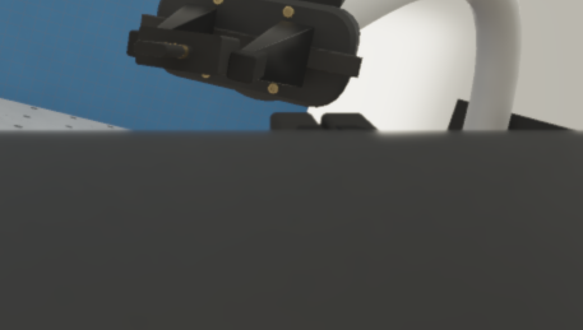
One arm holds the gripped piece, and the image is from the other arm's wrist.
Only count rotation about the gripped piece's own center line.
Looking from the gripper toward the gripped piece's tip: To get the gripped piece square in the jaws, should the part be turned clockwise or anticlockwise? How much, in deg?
anticlockwise, 4.2 deg
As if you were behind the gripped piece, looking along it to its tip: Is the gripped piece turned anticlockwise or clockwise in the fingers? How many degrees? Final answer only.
clockwise, 4.2 deg
